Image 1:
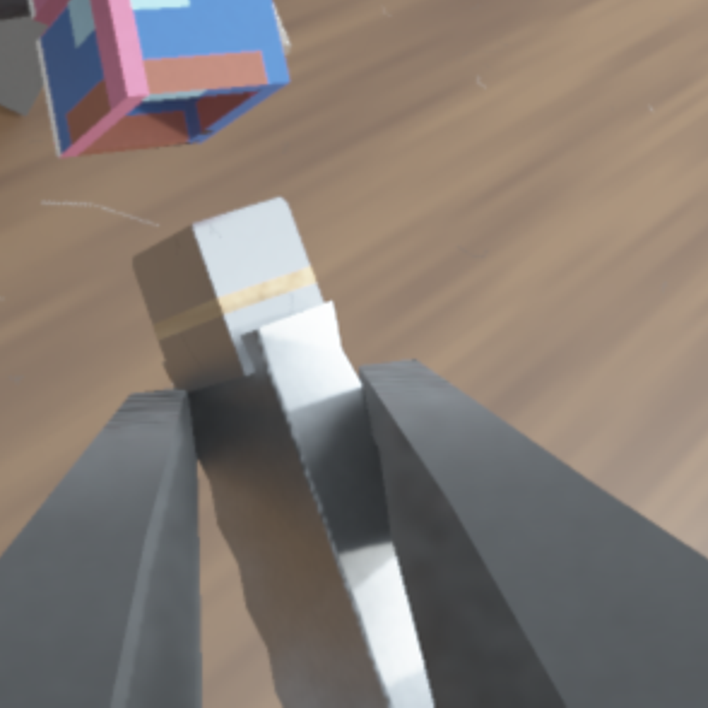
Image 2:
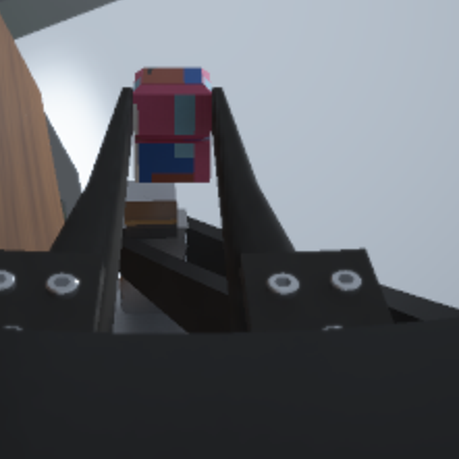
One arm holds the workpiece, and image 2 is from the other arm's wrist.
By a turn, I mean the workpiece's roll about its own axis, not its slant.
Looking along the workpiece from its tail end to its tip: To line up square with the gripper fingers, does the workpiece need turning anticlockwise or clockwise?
Anticlockwise
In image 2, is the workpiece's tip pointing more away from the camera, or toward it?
Toward
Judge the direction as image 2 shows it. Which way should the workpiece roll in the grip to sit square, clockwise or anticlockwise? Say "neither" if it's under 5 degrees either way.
Clockwise
